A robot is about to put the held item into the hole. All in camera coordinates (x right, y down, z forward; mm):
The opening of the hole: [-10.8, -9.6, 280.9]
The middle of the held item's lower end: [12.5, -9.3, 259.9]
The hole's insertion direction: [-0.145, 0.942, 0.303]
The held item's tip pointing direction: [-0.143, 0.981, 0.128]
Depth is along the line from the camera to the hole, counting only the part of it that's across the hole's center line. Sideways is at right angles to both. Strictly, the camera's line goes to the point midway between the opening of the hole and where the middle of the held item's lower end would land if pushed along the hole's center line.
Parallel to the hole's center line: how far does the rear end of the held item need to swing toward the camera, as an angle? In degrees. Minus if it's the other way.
10
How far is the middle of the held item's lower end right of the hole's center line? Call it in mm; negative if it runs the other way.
23
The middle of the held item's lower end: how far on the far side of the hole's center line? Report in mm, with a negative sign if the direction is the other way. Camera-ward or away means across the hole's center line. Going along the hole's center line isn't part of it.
-19
